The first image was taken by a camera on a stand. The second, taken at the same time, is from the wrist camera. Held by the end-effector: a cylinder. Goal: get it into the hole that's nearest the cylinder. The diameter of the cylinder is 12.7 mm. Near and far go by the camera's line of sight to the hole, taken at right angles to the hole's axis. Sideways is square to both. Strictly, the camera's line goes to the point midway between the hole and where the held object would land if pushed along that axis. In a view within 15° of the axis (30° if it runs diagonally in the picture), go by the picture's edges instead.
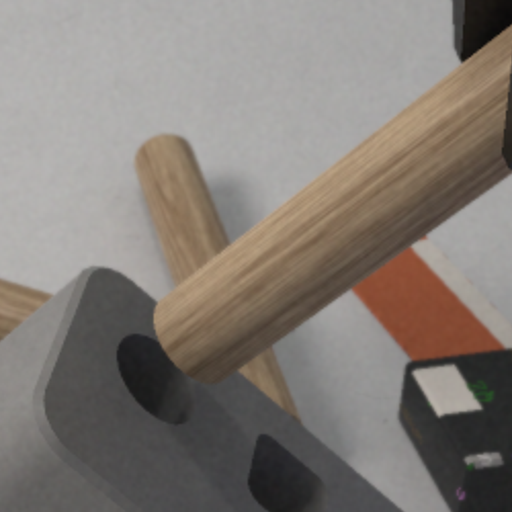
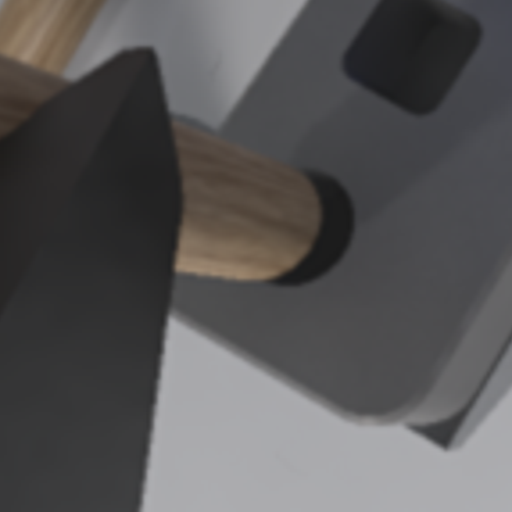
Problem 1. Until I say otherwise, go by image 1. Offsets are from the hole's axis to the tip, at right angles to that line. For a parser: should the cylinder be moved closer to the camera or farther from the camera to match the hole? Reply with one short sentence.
It should be moved closer to the camera.

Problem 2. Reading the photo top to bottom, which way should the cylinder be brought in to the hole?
Toward the bottom

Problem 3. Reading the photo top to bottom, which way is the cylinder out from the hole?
Toward the top

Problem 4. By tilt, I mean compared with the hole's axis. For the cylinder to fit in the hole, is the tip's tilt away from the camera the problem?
Yes
